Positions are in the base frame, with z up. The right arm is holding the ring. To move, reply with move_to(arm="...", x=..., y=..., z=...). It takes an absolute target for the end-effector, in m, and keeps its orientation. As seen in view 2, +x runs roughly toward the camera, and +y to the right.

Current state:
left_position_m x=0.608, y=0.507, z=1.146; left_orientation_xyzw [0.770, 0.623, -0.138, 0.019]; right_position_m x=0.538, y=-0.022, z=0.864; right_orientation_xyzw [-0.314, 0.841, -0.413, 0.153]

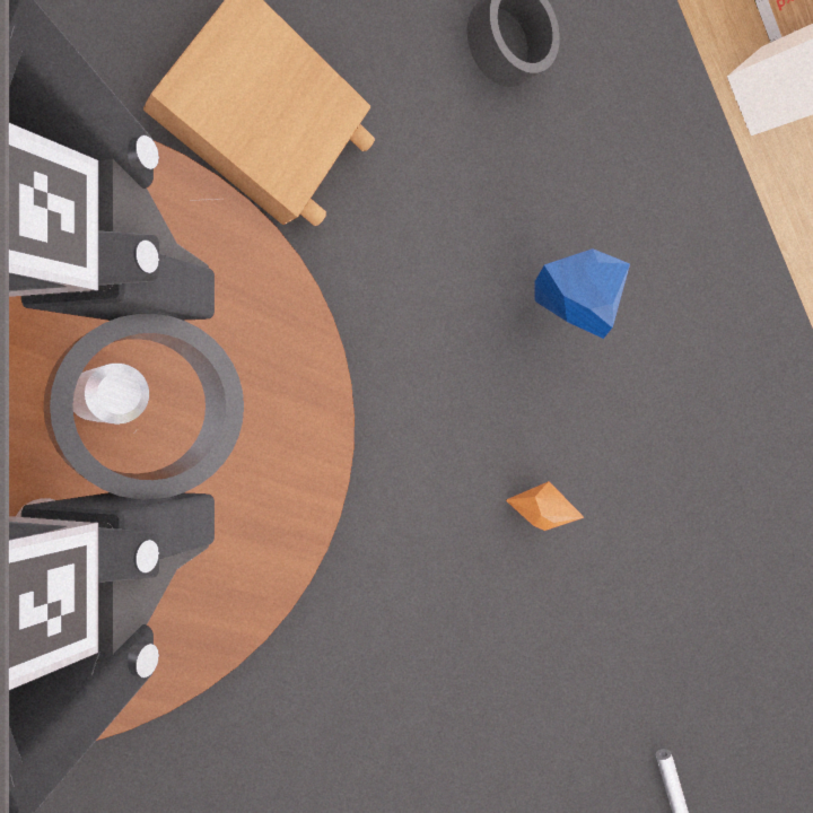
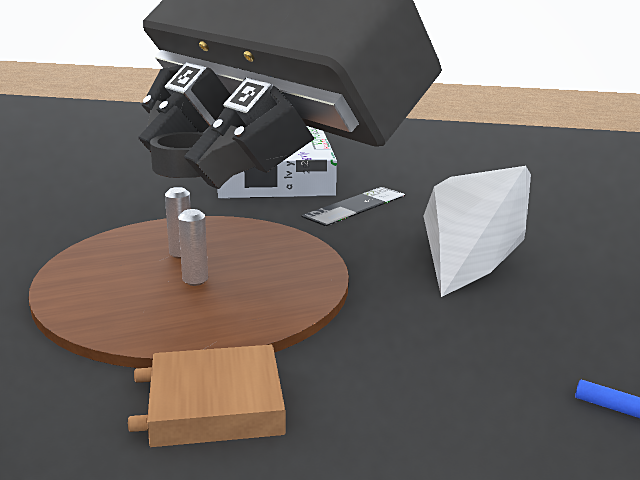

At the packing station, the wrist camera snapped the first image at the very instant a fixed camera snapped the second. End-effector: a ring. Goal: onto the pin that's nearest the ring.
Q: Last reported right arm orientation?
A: [-0.314, 0.841, -0.413, 0.153]

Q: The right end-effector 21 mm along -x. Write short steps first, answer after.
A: Now at x=0.538, y=-0.022, z=0.864
Move by x=-0.021, y=0.000, z=0.000
x: 0.538 - 0.021 = 0.517
y: -0.022 + 0.000 = -0.022
z: 0.864 + 0.000 = 0.864
Final answer: move_to(arm="right", x=0.517, y=-0.022, z=0.864)
